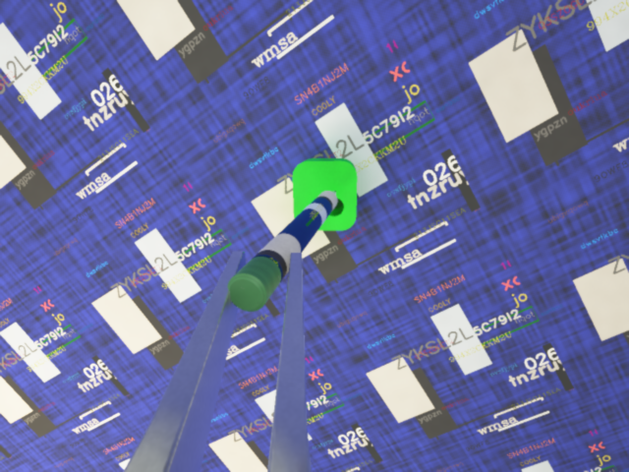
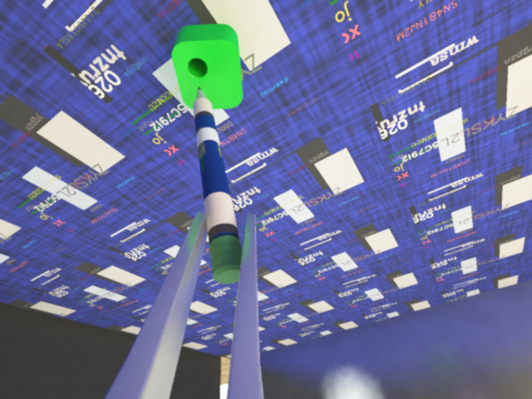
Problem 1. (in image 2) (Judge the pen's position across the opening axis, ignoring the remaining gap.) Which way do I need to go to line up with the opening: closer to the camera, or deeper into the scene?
Closer to the camera.

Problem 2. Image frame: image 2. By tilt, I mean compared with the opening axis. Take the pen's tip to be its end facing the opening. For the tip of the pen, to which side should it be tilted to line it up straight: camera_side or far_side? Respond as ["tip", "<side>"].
["tip", "camera_side"]

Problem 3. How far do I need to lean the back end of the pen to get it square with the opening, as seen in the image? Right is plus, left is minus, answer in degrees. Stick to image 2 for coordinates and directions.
-6.8°

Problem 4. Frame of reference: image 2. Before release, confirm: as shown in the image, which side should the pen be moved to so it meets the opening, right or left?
Left

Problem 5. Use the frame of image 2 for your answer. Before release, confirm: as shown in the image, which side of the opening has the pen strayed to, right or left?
Right
